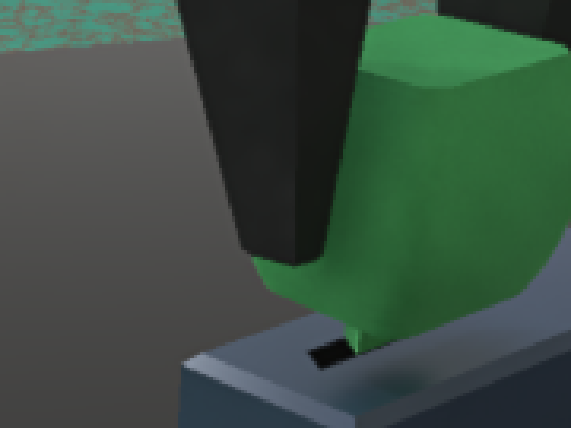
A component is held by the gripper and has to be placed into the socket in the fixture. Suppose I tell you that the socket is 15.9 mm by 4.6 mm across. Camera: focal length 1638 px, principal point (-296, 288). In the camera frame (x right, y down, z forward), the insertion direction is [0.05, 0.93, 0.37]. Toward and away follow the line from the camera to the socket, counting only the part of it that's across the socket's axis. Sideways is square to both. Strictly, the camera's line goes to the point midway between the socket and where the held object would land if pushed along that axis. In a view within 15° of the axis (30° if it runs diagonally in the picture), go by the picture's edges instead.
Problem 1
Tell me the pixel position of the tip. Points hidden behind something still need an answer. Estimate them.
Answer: (384, 332)
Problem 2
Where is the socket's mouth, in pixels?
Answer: (350, 346)
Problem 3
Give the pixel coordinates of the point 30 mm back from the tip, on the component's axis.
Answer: (426, 83)
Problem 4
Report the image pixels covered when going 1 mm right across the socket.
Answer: 9.1
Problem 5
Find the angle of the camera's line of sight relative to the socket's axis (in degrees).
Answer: 67°
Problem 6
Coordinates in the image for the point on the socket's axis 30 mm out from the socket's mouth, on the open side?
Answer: (374, 100)
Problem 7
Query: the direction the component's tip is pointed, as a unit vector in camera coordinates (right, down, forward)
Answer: [0.03, 0.91, 0.42]
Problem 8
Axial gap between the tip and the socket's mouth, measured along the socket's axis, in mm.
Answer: 3 mm
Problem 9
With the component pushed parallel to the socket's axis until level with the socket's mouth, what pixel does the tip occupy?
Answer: (382, 358)
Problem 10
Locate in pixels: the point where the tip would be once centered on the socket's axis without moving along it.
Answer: (352, 321)
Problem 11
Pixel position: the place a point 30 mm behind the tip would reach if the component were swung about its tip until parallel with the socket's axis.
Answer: (412, 79)
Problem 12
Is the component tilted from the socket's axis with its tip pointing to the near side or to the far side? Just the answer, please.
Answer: far side
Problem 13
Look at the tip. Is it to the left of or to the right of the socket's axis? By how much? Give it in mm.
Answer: right, 4 mm
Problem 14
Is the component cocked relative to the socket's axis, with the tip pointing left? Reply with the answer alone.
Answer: yes
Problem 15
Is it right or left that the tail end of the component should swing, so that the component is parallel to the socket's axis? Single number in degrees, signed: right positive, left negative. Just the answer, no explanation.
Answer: -3
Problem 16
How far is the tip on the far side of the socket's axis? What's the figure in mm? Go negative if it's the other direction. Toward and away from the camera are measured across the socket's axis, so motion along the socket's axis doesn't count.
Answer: -2
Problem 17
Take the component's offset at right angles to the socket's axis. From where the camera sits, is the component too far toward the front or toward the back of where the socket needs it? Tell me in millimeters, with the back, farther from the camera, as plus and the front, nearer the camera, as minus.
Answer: -2 mm
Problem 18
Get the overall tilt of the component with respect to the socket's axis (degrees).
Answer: 4°
